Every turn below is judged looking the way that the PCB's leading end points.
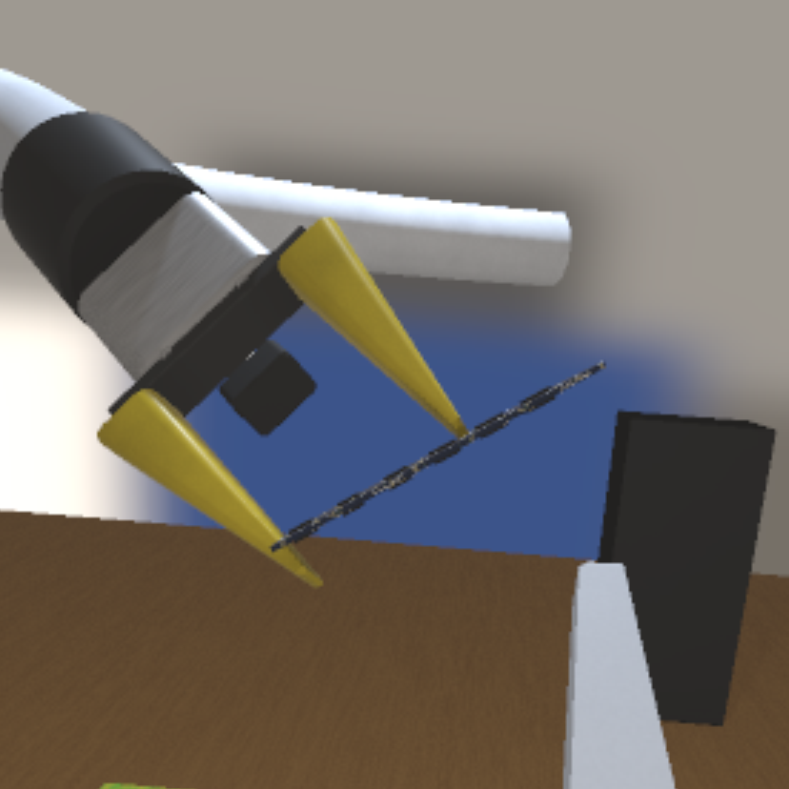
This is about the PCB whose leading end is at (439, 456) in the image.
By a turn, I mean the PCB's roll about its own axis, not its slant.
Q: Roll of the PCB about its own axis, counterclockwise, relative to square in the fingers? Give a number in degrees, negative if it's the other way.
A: 15
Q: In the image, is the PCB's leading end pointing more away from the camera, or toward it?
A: Toward
